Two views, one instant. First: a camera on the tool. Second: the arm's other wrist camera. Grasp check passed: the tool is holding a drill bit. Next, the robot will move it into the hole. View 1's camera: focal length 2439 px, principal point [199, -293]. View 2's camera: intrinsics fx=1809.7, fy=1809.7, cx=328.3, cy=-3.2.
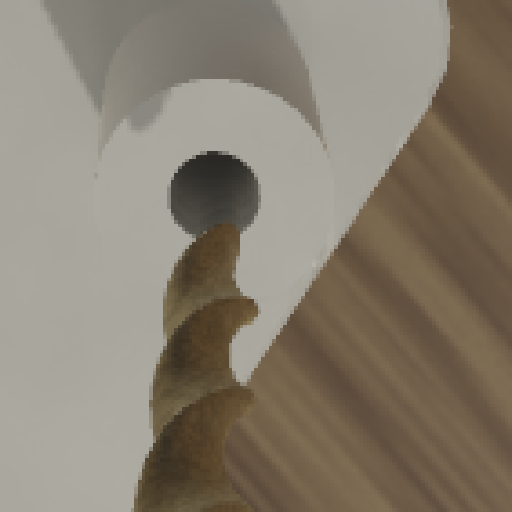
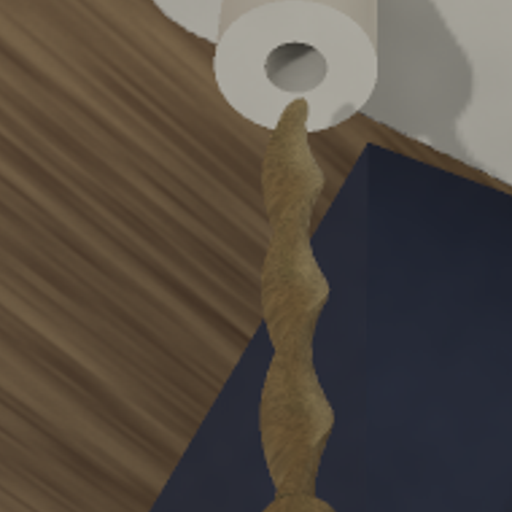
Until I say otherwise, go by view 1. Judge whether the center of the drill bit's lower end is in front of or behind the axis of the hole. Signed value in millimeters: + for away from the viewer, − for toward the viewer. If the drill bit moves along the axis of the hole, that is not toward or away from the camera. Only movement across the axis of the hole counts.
1

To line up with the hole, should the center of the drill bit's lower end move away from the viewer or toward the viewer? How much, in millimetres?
toward, 1 mm

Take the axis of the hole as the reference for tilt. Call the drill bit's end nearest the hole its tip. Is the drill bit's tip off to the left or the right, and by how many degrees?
The right, 2.7°

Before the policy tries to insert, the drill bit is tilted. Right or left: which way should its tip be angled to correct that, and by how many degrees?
Left, 2.7 degrees
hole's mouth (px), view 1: [214, 196]
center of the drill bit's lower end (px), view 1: [215, 262]
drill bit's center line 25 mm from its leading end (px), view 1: [198, 447]
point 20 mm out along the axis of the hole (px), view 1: [222, 317]
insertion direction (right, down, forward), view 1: [-0.01, -0.09, 1.00]
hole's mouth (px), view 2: [295, 67]
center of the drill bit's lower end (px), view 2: [292, 120]
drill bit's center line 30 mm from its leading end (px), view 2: [296, 401]
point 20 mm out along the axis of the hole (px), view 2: [286, 226]
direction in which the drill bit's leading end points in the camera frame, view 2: [-0.03, -0.56, 0.83]
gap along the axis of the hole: 9 mm
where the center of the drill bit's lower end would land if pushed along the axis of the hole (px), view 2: [296, 57]
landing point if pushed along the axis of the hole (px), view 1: [212, 214]
